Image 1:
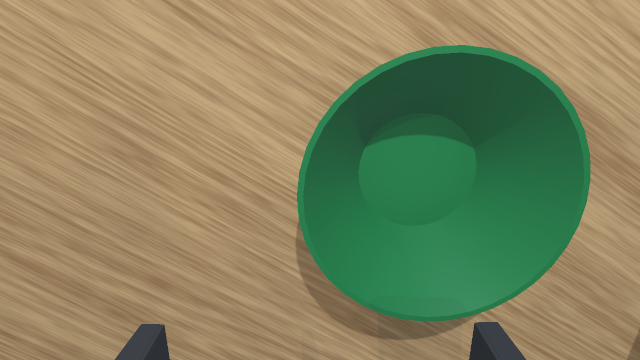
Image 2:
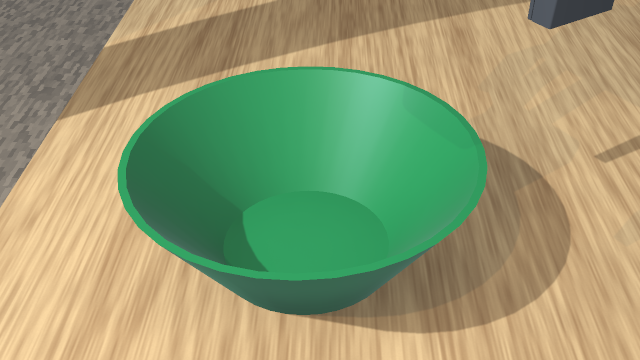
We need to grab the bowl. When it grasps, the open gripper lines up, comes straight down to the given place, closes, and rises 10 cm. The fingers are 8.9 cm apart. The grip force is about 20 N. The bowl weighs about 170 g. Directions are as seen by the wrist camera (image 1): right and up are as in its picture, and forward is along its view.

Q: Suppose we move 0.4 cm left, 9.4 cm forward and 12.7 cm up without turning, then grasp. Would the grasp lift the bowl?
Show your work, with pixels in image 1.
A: Open fingertips: (231, 42) and (394, 41)
Their height above the table: 3.3 cm
Way in: a finger hits the bowl at (403, 61).
Answer: No.
